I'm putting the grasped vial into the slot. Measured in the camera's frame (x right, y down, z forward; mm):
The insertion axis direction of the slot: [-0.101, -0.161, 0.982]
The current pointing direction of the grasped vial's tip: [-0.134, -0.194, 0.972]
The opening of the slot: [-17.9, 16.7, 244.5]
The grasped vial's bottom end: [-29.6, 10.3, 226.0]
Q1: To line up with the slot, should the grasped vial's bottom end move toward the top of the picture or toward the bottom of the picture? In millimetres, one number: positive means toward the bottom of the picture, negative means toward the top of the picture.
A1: 9
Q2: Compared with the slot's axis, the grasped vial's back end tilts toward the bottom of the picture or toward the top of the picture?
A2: down
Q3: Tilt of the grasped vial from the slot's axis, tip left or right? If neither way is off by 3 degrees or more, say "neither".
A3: neither
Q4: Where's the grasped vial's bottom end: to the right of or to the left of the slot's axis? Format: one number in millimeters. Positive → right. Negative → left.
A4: -13
